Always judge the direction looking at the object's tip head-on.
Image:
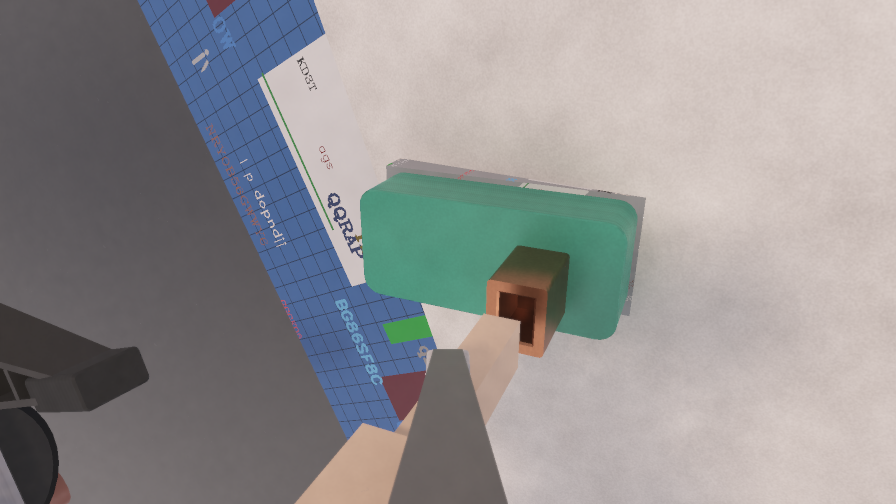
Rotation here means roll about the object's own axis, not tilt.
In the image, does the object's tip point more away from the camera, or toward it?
Away
